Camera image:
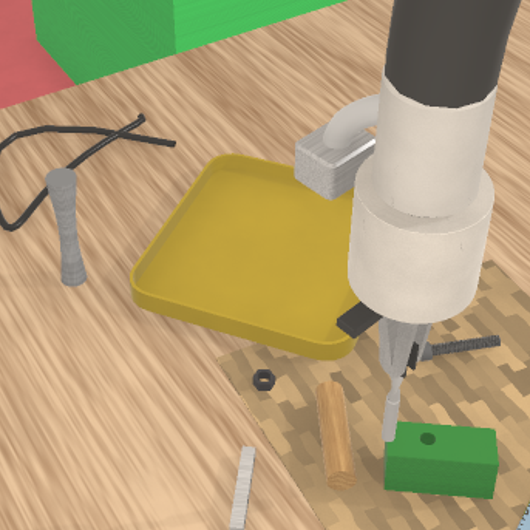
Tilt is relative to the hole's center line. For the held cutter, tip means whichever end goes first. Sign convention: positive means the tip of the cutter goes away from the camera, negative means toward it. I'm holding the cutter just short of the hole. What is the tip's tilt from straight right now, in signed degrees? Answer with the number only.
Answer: 4
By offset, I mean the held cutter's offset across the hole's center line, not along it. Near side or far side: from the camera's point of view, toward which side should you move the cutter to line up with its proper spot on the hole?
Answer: Far side
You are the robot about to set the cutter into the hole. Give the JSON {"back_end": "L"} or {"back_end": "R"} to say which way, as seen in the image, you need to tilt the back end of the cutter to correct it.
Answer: {"back_end": "L"}
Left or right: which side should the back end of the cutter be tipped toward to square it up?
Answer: Left
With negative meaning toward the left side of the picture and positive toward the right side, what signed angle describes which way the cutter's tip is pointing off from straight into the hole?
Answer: -2°
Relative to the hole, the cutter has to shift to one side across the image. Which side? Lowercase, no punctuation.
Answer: right
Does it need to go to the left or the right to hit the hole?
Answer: right
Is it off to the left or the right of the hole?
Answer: left
